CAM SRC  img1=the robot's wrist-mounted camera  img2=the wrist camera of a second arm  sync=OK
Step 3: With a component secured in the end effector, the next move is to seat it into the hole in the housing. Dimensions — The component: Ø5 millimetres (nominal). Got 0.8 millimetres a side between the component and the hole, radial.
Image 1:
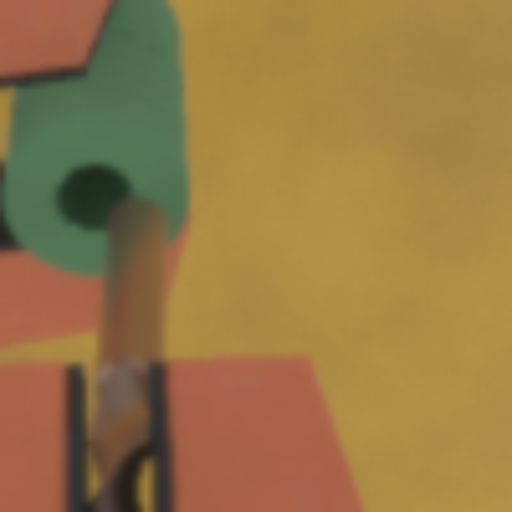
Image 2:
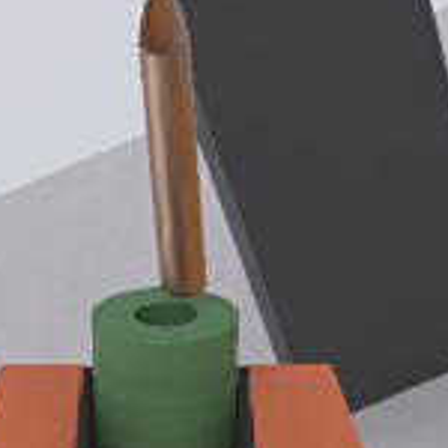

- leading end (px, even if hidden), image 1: (137, 221)
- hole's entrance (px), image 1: (95, 199)
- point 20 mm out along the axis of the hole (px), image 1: (92, 345)
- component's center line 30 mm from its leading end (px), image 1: (126, 431)
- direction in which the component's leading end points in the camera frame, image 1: [0.04, -0.53, 0.85]
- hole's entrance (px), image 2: (165, 313)
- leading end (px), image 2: (184, 290)
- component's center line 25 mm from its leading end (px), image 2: (164, 48)
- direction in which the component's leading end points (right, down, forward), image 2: [0.09, 0.89, 0.44]
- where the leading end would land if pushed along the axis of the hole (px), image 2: (184, 302)
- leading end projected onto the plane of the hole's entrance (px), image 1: (137, 211)
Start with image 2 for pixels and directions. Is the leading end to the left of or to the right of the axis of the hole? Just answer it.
right
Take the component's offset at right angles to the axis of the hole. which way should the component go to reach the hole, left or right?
left
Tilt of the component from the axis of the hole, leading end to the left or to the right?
right
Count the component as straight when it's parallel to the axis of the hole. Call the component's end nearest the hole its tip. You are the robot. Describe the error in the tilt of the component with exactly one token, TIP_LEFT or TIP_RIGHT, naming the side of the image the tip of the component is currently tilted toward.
TIP_RIGHT
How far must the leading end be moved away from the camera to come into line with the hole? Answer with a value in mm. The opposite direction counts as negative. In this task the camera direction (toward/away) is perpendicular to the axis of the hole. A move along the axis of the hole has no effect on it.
-3.0
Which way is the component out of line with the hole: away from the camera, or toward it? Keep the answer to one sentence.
It is out of line away from the camera.
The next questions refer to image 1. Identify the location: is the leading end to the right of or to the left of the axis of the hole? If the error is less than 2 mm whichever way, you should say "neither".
right
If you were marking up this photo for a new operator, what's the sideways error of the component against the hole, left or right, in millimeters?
Right, 3.5 mm
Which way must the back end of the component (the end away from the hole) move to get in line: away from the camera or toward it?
Away from the camera
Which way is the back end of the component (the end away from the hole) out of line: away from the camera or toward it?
Toward it
